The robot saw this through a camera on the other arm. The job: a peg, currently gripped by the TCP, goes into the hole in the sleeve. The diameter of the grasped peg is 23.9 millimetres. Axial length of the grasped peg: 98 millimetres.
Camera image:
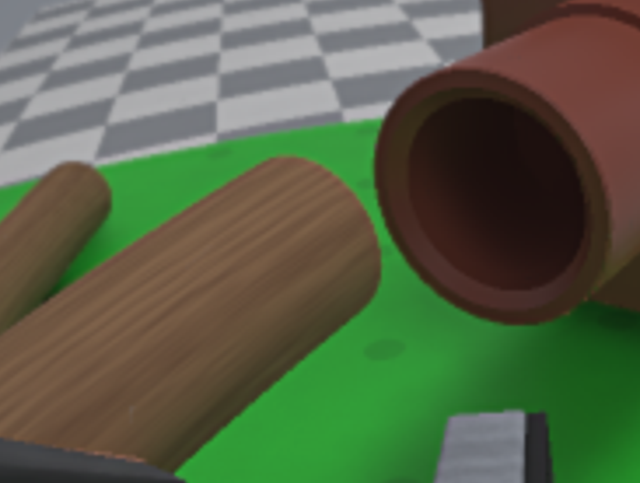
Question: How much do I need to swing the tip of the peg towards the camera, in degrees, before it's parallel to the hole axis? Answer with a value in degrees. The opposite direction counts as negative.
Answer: 0
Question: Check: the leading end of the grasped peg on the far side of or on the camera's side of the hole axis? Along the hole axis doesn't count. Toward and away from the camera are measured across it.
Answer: far side
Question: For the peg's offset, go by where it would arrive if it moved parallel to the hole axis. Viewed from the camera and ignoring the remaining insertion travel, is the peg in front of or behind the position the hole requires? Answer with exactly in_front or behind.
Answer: behind
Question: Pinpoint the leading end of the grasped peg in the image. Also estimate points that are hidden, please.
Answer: [316, 232]
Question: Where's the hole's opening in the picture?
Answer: [484, 202]
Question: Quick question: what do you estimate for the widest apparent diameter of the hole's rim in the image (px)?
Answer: 209
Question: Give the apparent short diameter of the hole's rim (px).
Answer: 163
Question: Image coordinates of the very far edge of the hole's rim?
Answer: [417, 241]
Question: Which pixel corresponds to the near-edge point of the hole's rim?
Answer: [560, 159]
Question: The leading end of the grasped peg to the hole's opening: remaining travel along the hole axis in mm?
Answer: 14.8 mm
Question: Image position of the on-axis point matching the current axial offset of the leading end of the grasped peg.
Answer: [419, 245]
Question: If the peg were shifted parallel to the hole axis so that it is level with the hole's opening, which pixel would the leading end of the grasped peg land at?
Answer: [384, 191]
